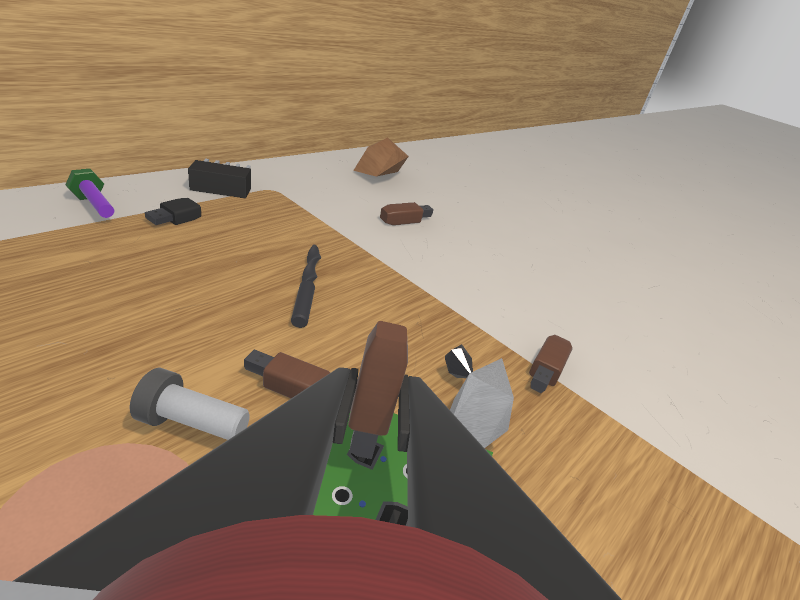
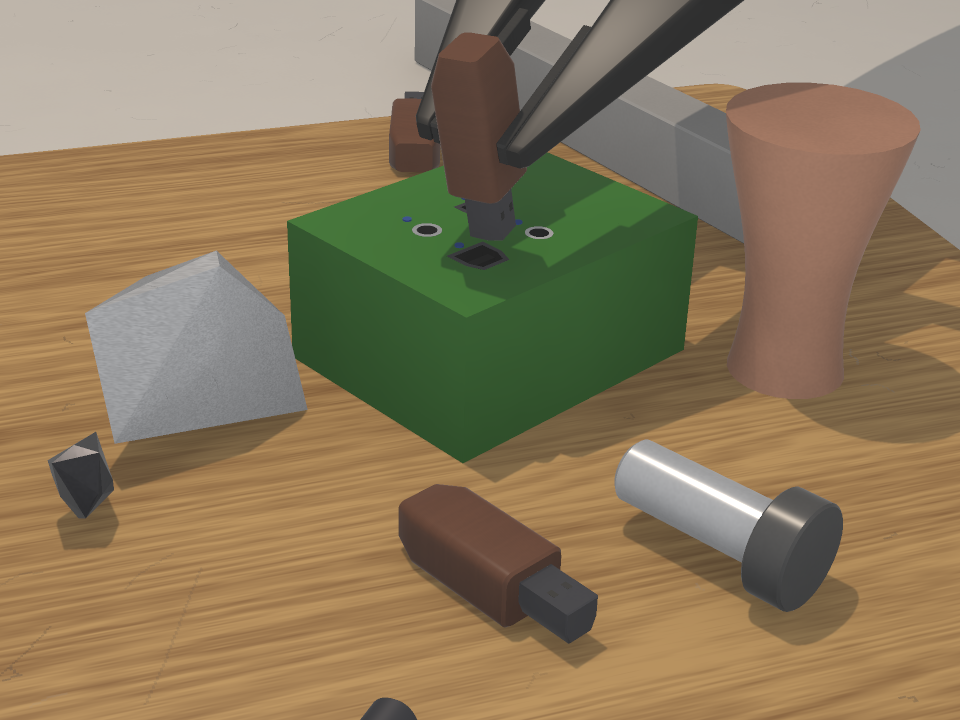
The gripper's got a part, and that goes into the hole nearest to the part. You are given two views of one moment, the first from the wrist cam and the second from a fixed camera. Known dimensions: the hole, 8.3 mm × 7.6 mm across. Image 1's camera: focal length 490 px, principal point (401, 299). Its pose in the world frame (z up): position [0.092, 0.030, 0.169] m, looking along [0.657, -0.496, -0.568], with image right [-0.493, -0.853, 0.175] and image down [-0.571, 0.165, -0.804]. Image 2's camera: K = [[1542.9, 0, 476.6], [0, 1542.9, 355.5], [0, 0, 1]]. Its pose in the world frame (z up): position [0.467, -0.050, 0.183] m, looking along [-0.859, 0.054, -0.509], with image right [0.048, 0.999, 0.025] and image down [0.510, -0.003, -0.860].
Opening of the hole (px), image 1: (364, 451)
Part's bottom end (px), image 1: (361, 448)
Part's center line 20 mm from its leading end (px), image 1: (374, 397)
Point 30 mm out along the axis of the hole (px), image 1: (378, 388)
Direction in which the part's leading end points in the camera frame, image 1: [-0.23, 0.89, 0.39]
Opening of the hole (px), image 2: (480, 256)
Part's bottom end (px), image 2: (494, 230)
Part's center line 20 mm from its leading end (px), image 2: (483, 149)
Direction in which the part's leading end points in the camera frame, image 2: [0.12, 0.77, 0.63]
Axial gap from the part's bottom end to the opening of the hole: 5.3 mm
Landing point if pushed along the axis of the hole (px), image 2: (493, 252)
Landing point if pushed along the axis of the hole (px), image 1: (359, 459)
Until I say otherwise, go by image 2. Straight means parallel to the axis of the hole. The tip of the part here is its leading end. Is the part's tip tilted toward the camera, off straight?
No.
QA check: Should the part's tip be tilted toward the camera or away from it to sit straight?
The tip should be tilted 9° toward the camera.
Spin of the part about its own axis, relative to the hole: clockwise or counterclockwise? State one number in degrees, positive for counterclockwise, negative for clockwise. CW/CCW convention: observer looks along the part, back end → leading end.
+16
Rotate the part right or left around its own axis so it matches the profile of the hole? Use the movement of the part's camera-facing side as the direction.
Left
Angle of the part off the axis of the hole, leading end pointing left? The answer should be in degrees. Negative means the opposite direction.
-8
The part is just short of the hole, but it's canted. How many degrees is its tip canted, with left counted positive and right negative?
-8°
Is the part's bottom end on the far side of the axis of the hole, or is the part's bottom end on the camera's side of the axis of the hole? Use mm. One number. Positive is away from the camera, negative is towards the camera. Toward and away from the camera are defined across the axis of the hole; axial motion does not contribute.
+2.0
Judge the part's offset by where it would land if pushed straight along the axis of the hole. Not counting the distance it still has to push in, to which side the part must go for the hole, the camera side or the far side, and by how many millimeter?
To the camera side, 2.0 mm.
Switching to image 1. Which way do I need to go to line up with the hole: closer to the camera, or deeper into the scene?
Deeper into the scene.
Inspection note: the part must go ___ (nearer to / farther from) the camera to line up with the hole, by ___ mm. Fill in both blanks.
Farther from, 3.2 mm
